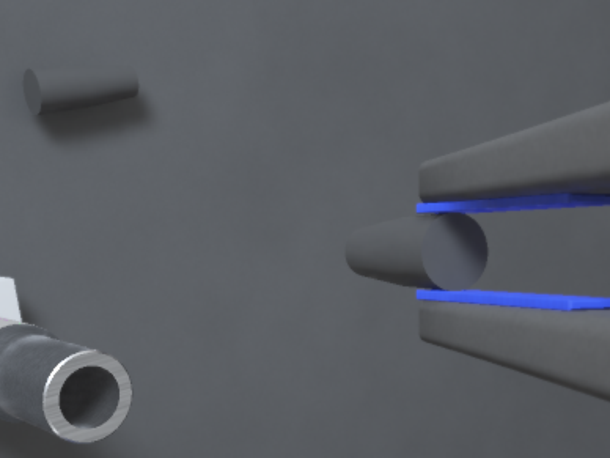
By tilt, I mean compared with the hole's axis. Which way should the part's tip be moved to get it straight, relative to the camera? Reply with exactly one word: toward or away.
toward
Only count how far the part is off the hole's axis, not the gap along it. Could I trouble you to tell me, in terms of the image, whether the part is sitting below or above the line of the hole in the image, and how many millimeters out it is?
Above, 36.3 mm
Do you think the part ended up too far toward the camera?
No
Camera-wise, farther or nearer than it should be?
Farther
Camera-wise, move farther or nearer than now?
Nearer
